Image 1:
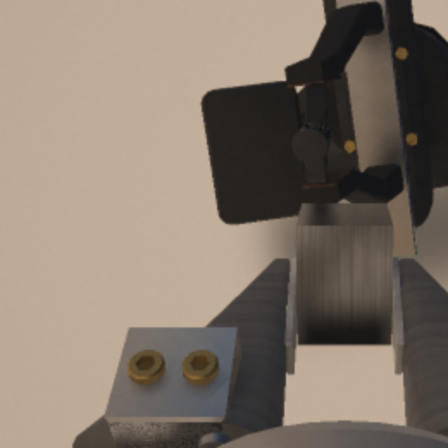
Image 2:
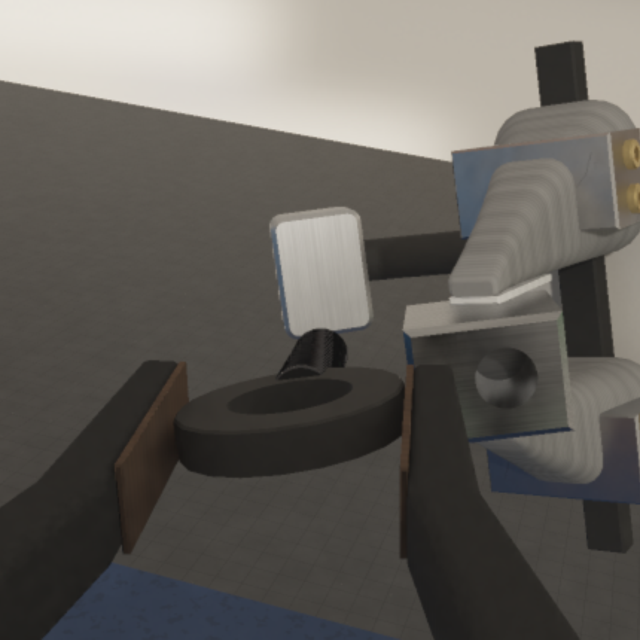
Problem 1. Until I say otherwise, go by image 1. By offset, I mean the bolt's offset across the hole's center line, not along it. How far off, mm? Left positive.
7.0 mm
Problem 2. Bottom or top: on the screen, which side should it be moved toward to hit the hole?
bottom
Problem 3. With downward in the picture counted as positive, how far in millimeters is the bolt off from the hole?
-26.4 mm
